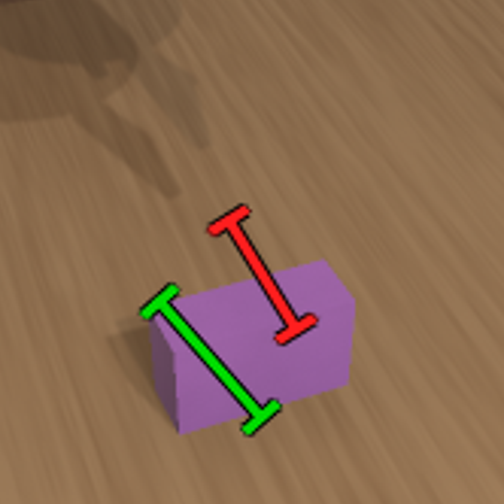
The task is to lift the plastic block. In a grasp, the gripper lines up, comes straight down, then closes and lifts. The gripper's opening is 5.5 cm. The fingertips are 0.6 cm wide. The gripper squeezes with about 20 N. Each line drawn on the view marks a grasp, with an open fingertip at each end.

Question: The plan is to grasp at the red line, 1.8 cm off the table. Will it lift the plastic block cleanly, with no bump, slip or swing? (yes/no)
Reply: no
